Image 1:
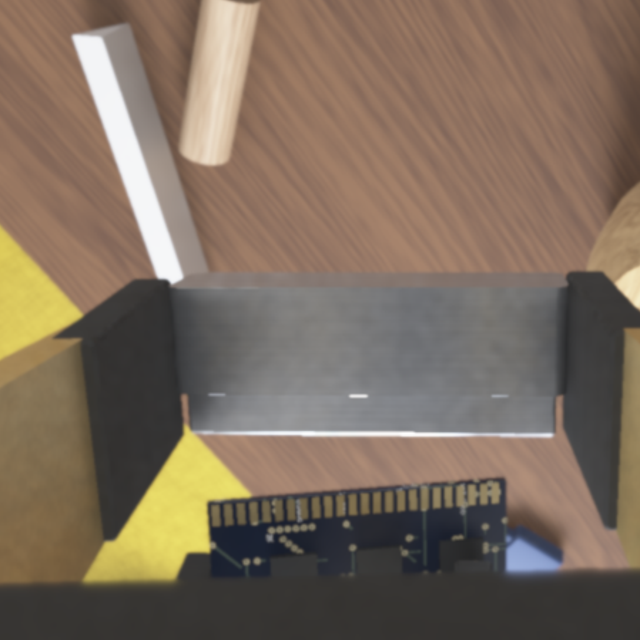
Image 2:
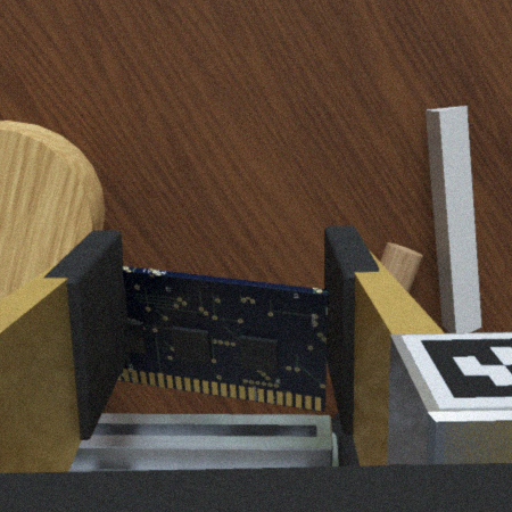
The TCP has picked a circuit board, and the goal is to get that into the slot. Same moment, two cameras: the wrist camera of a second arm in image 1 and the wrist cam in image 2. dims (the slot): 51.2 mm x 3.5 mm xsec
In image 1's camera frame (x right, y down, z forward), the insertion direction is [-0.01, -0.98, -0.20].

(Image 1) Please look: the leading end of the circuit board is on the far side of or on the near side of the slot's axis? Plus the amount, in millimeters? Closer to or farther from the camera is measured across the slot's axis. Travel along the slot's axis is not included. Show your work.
Image 1: leading end at [360, 489], slot at [374, 424]
Image 2: leading end at [210, 392], slot at [201, 429]
Let g be the gap along the axis, d the offset away from image 1's camera, and s the offset to the right in image 1
s ≈ -2.6 mm
In image 1 it looks 10.6 mm out along the axis: 0.94 g - 0.34 d = 10.6
In image 2 it looks 7.5 mm out along the axis: 0.69 g + 0.69 d + 0.22 s = 7.5
Solving: g = 11.4 mm, d = 0.3 mm
Final answer: far side, 0.3 mm
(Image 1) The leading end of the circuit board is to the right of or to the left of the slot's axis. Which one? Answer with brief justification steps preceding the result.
Leading end at [360, 489], slot at [374, 424]
Gap along the axis ≈ 11.4 mm
Pushed straight in, it lands at [358, 424]
Its miss has a component of 16.2 px left
Scale that way ≈ 6.17 px/mm
Offset = 16.2 / 6.17 = 2.6 mm
Final answer: left
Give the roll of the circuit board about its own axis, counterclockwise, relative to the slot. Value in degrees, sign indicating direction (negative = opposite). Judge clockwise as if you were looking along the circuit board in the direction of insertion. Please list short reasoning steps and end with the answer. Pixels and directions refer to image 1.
Across its leading end, its midline runs from [209, 501] to [502, 478]
Matched to the slot, that would run from [215, 488] to [506, 490]
So it's rolled about 12° clockwise
Final answer: -12
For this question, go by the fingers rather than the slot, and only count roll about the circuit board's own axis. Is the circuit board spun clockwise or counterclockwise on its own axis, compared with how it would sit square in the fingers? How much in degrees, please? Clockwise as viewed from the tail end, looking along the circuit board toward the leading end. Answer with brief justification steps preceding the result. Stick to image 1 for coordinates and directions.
Across its leading end, its midline runs from [209, 501] to [502, 478]
Square in the fingers, that would run from [217, 486] to [506, 492]
So it's rolled about 14° clockwise
Final answer: clockwise, 14°
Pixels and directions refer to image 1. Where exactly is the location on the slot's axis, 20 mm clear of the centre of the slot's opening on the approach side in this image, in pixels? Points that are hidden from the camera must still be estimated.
[377, 537]
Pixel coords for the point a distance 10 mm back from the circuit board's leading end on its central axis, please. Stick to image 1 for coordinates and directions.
[362, 545]
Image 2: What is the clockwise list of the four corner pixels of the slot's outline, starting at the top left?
[89, 423], [316, 424], [317, 436], [85, 435]
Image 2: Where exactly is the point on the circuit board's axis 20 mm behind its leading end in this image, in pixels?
[204, 318]
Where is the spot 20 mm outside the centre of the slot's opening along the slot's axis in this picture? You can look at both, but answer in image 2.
[195, 361]
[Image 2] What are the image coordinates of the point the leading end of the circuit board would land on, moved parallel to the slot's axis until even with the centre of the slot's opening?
[213, 430]
